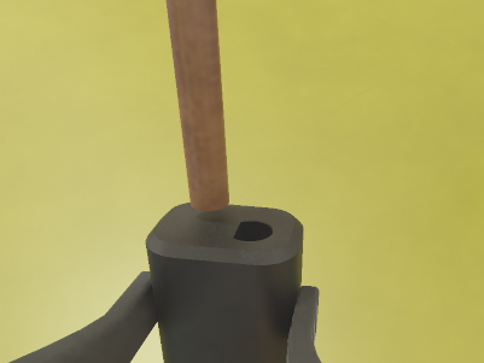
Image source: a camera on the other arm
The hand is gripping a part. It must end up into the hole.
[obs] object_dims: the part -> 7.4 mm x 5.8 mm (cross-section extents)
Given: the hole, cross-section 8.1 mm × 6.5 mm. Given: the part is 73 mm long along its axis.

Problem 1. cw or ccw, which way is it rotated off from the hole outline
cw
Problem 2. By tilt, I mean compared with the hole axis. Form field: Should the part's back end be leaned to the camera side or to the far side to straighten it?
The back end should be leaned 5° to the far side.
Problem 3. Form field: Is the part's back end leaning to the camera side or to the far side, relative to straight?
The back end leans 5° to the camera side.
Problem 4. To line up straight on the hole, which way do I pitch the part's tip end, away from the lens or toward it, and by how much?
Toward the lens, 5°
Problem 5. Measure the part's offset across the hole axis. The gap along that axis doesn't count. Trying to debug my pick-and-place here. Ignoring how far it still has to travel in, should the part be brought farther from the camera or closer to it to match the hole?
Closer
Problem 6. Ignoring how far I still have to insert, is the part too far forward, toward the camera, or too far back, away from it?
It's too far back.
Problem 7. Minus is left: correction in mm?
7.2 mm
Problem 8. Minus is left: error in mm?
-7.2 mm
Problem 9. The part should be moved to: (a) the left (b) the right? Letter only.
b
